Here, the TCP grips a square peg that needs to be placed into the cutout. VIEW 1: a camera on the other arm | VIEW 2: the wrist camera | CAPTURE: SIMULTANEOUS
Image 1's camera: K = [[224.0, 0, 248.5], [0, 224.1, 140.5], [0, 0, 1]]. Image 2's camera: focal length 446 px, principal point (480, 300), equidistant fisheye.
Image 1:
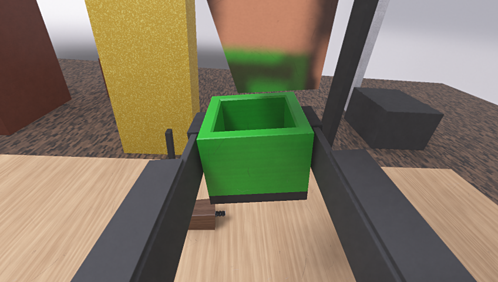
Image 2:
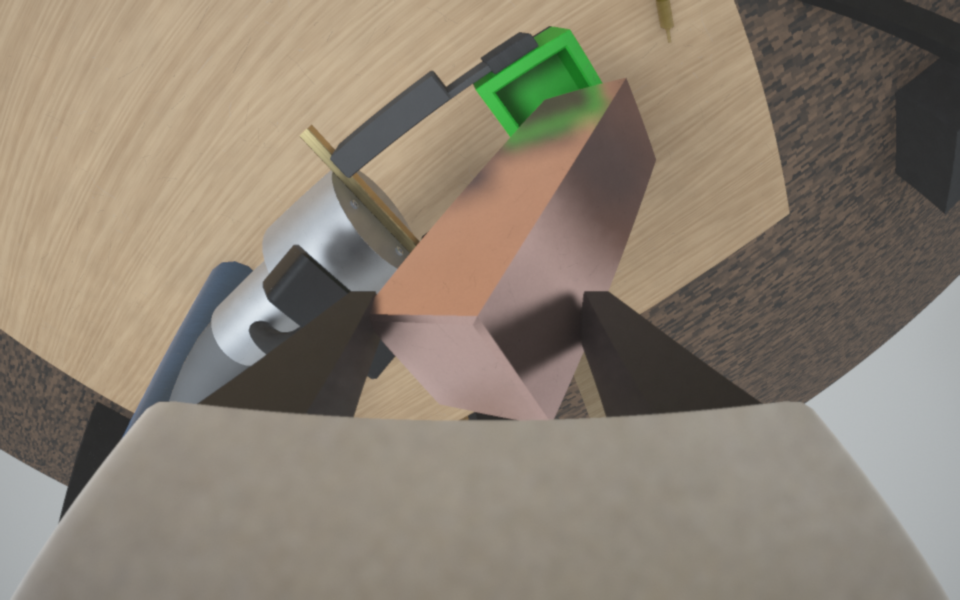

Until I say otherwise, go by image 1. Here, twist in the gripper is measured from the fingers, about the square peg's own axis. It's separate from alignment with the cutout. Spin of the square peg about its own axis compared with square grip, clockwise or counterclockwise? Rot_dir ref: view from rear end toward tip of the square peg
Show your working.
Across its tip, its midline runs from (242, 63) to (312, 58)
Square in the fingers, that would run from (248, 49) to (308, 74)
So it's rolled about 32° counterclockwise
=> Counterclockwise
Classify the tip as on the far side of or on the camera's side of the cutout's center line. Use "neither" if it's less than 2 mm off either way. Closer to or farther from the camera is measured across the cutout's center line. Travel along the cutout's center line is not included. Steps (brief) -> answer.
Image 1: tip at (276, 61), cutout at (253, 110)
Image 2: tip at (601, 127), cutout at (553, 103)
Let g be the gap along the axis, d the offset away from image 1's camera, and s the offset to the right in image 1
s ≈ 12.8 mm
In image 1 it looks 24.4 mm out along the axis: 0.91 g + 0.42 d - 0.02 s = 24.4
In image 2 it looks -6.6 mm across the axis (down is positive): -0.95 d + 0.33 s = -6.6
Solving: g = 21.8 mm, d = 11.4 mm
=> Far side
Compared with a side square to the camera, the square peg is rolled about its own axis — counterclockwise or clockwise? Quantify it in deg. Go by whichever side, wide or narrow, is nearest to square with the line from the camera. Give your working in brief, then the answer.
Across its tip, its midline runs from (242, 63) to (312, 58)
Square to the camera, that would run from (242, 64) to (312, 57)
So it's rolled about 2° clockwise
=> Clockwise, 2°
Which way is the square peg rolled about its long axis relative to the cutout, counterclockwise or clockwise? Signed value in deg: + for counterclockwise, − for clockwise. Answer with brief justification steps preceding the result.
Across its tip, its midline runs from (242, 63) to (312, 58)
Matched to the cutout, that would run from (242, 66) to (312, 55)
So it's rolled about 7° clockwise
=> -7
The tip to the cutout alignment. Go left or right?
Left
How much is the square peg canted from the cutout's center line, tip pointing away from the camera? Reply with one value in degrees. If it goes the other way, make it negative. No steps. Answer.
35
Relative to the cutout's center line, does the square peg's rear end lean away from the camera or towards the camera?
Towards
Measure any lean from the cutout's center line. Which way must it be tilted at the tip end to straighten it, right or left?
left
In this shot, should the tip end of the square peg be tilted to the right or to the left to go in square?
It should be tilted to the left.
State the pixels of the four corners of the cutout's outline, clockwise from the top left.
(220, 99), (284, 95), (296, 126), (212, 131)
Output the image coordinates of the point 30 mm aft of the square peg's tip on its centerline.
(274, 7)
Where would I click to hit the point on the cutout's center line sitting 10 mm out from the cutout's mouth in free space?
(252, 92)
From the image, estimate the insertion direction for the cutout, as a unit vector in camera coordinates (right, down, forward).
[0.06, 0.84, 0.53]
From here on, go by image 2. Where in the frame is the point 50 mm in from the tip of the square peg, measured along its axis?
(564, 189)
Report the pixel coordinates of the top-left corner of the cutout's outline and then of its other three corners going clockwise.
(495, 93), (566, 47), (606, 115), (540, 157)
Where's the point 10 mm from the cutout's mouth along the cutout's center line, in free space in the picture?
(558, 108)
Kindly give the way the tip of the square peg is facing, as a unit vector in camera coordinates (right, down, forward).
[0.45, -0.71, 0.54]
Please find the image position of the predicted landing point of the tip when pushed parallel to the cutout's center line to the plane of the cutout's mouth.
(586, 115)
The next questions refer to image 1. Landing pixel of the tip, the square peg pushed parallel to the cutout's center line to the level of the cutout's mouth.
(276, 101)
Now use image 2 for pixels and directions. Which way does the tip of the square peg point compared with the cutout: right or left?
Right
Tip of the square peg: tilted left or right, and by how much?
Right by 32°
